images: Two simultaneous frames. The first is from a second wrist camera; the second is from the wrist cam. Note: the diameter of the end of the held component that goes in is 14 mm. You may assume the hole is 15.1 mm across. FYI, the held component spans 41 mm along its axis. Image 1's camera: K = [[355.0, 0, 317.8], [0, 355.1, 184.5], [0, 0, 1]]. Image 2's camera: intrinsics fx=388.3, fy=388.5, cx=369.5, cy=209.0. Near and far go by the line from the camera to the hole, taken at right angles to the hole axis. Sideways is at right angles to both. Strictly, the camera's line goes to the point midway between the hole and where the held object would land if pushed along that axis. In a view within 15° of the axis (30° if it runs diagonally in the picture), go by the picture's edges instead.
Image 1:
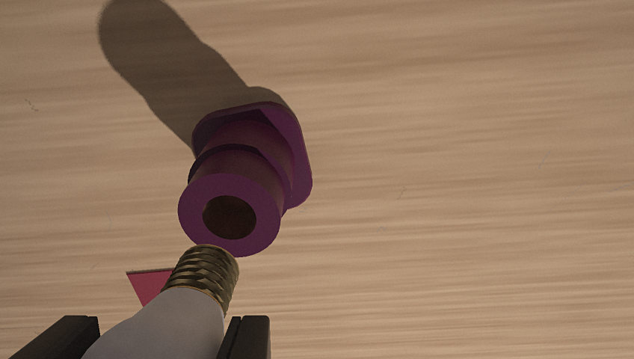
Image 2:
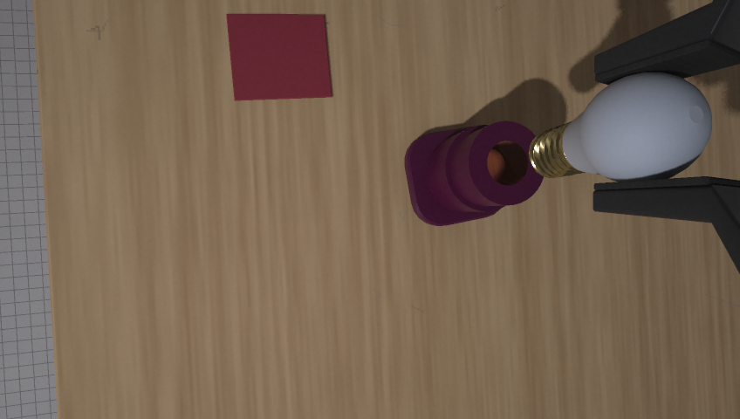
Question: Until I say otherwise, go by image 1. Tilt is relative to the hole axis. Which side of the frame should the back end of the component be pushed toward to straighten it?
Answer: Right
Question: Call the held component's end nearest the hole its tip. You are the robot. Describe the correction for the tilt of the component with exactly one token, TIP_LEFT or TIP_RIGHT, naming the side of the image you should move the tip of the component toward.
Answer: TIP_LEFT
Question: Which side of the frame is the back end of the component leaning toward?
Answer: Left
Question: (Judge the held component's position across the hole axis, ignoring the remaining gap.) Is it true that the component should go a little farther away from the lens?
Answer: Yes
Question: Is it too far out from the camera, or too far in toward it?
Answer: Too far in toward the camera, 1 mm.
